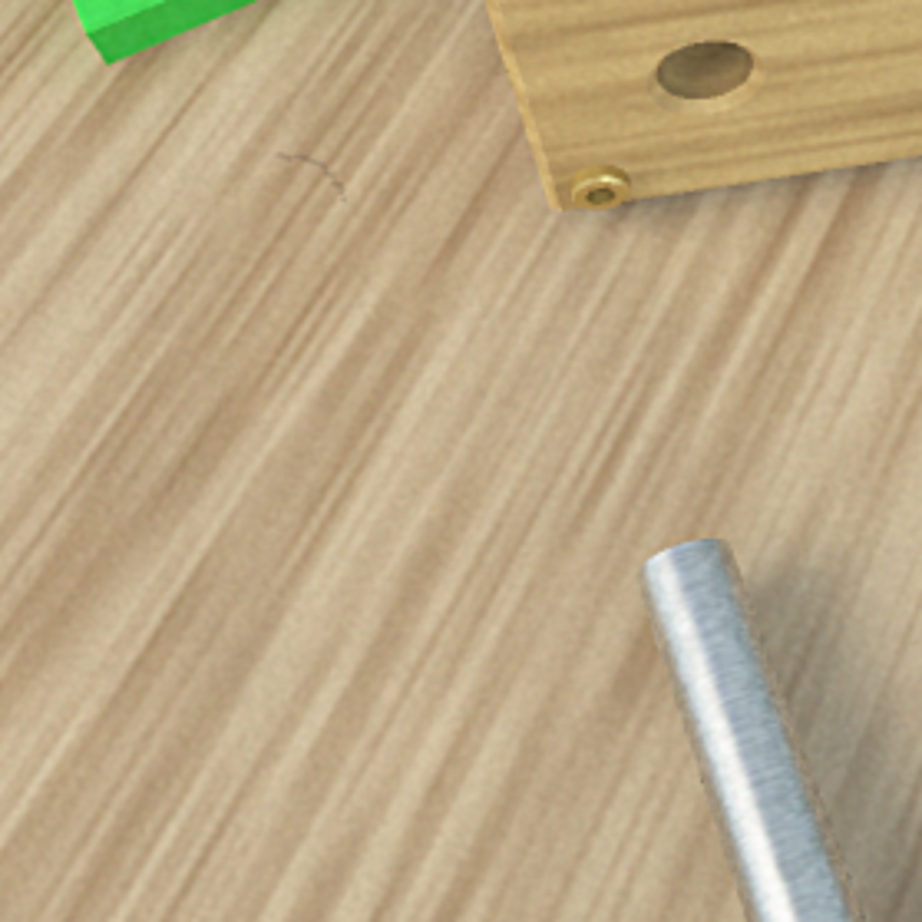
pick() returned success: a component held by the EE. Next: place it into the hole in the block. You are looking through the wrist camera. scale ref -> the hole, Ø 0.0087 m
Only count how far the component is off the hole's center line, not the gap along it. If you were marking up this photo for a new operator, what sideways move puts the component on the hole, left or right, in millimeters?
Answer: Right, 8.0 mm
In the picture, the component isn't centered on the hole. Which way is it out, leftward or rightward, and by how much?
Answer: Leftward, 8.0 mm
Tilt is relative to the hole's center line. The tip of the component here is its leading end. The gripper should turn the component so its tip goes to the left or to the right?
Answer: So the tip goes to the right.
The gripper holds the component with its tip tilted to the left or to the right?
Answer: The tip is tilted to the left.
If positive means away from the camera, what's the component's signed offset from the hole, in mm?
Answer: +13.9 mm
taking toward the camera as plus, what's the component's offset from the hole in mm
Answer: -13.9 mm
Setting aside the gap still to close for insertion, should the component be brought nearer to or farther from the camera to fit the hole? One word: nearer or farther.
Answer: nearer
